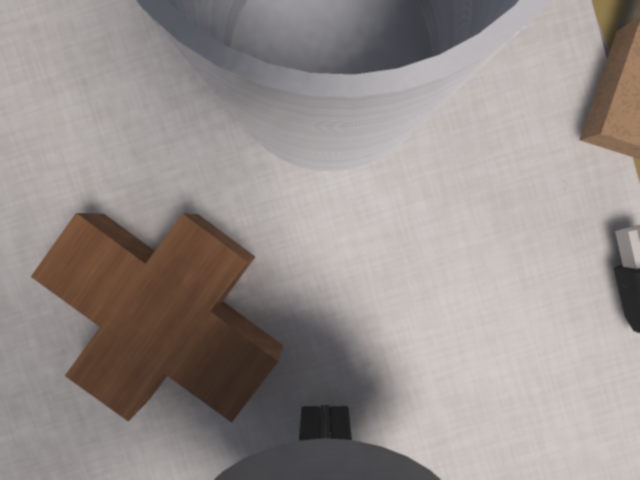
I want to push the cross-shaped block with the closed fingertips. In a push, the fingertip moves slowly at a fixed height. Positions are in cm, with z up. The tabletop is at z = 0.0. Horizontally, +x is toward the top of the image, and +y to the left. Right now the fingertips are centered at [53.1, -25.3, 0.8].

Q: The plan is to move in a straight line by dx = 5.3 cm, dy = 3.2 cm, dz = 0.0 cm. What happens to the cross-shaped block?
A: It slides, and turns counterclockwise by about 30° (seen from above).
